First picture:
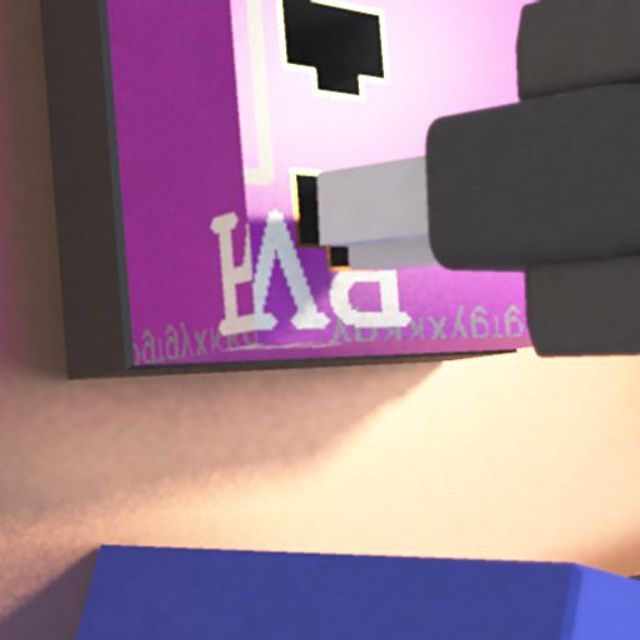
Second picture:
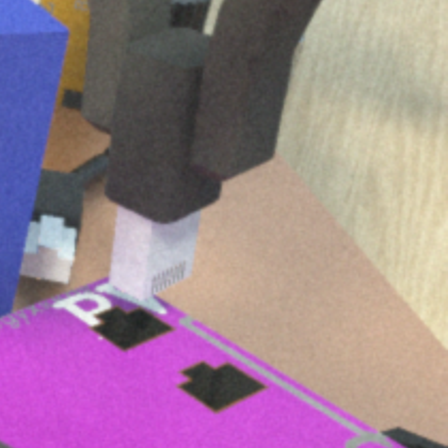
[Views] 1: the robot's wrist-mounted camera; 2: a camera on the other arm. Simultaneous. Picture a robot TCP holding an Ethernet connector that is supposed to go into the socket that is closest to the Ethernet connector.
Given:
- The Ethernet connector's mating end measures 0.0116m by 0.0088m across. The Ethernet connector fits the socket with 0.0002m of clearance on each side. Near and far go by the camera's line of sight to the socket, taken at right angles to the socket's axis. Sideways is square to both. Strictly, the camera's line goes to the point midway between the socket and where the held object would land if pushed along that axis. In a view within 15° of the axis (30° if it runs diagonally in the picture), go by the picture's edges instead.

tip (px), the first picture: (365, 212)
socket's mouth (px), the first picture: (348, 211)
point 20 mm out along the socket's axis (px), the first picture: (478, 175)
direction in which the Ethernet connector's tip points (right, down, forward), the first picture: [-0.80, 0.02, 0.60]
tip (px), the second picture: (149, 280)
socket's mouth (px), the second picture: (132, 328)
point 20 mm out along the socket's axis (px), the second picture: (162, 221)
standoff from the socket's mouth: 7.3 mm
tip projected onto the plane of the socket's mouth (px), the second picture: (139, 318)
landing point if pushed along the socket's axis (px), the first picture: (321, 224)
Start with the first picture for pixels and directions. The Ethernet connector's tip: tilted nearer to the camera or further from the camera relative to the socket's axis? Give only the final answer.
nearer
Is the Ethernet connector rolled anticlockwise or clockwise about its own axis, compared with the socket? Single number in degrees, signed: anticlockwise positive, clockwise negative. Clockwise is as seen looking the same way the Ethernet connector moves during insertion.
0
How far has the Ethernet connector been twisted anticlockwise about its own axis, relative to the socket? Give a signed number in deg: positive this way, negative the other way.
0
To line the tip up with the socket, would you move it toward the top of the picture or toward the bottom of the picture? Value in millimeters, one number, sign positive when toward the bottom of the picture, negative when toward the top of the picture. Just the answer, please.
-0.5
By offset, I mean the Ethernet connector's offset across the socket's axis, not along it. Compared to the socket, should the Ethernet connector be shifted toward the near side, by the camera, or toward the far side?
Toward the far side, 3.6 mm.
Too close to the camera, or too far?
Too close.
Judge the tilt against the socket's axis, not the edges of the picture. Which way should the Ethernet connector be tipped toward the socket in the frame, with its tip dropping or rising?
dropping
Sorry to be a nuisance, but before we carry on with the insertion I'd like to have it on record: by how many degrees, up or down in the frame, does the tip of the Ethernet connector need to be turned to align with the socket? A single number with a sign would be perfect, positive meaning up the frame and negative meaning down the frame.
-5°
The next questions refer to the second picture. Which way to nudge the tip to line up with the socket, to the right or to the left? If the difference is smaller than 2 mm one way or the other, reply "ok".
ok
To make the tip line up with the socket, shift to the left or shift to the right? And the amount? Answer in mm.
left, 0.6 mm
